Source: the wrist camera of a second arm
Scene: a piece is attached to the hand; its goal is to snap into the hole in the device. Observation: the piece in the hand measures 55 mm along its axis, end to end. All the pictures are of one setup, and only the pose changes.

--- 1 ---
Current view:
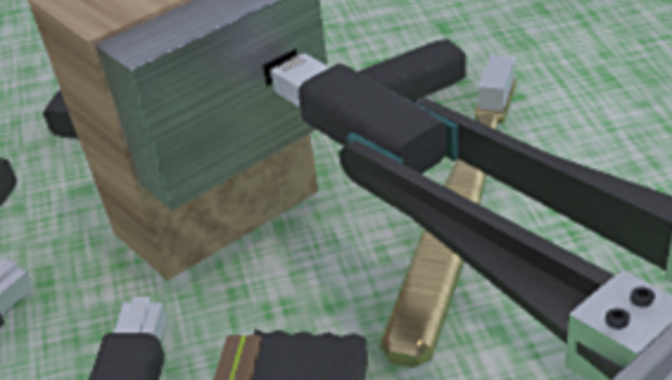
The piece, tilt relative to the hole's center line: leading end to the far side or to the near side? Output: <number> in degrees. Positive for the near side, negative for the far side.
-1
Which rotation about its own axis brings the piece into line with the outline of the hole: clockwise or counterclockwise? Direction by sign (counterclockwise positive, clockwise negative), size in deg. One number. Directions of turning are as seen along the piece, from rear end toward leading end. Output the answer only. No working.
0
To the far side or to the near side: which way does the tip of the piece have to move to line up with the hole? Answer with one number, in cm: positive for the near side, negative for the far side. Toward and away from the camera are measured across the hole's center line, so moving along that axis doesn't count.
0.01

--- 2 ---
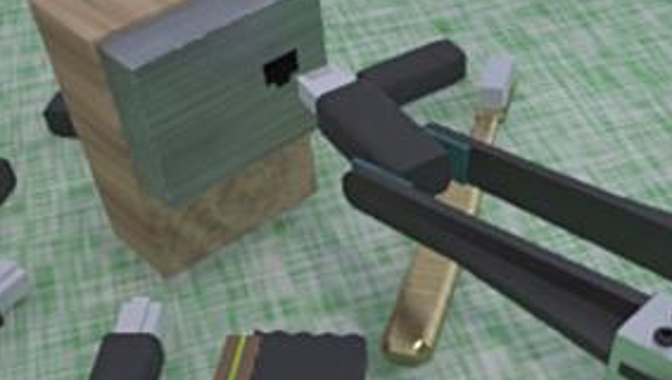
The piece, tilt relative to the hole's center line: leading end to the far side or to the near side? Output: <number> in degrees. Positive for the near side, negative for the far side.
-7
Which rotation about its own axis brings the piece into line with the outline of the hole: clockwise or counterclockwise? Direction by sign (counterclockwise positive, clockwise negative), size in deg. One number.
0
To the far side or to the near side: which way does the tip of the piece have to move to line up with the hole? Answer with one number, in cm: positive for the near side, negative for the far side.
0.32

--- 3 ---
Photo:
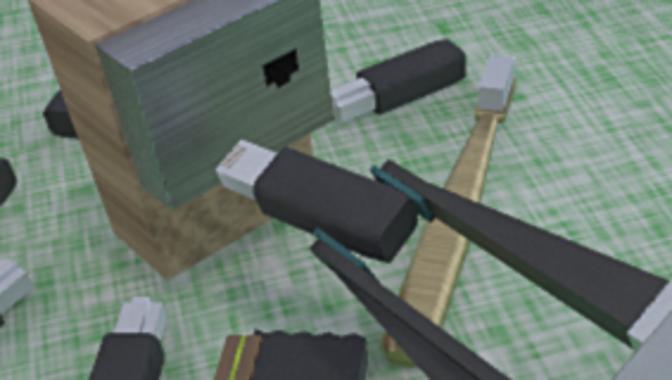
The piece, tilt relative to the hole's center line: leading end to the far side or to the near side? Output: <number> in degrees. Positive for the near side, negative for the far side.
8
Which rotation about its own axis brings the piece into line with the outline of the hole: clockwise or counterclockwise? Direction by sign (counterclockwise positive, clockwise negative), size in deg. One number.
-13
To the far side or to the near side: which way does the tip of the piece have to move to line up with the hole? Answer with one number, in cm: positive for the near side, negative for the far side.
-0.87

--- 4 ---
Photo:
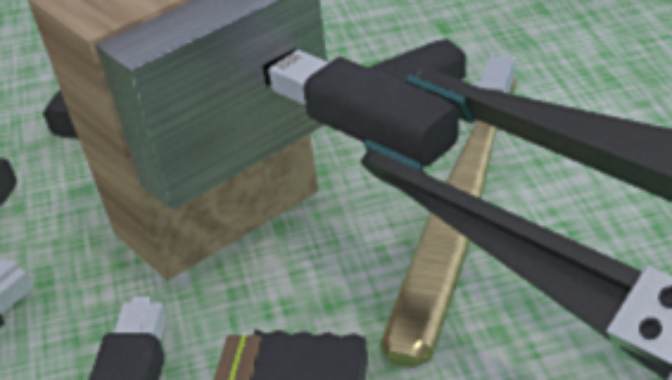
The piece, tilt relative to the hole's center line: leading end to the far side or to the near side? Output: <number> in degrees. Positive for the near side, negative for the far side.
6
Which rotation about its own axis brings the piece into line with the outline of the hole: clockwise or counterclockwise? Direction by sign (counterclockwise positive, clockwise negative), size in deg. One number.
0
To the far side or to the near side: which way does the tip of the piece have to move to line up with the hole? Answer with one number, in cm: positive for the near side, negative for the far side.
0.00

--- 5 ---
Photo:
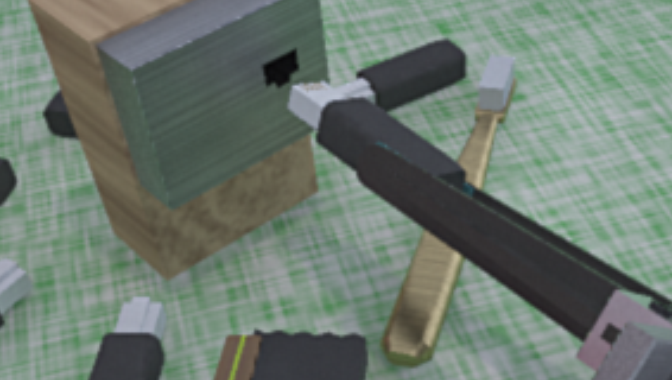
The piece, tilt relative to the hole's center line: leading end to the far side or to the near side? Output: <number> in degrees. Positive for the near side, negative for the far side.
3
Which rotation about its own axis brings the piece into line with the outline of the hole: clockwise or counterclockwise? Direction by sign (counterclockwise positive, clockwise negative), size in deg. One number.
20
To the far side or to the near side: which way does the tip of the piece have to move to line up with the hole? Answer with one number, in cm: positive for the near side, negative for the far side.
0.32

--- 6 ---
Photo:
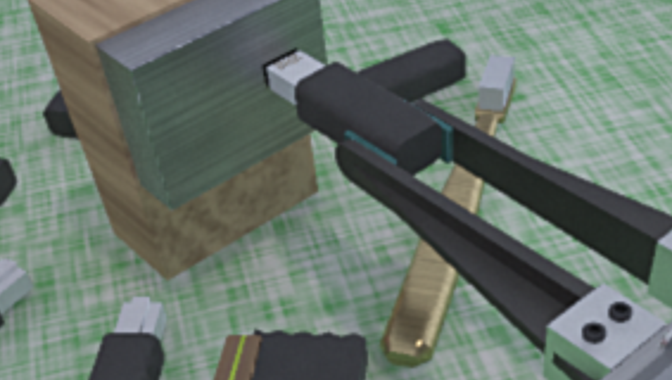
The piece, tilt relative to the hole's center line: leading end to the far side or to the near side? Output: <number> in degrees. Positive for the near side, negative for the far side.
0
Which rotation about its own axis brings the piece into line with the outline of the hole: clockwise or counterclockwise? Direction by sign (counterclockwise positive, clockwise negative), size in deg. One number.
0
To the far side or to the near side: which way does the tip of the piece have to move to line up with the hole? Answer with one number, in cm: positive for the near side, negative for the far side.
0.00
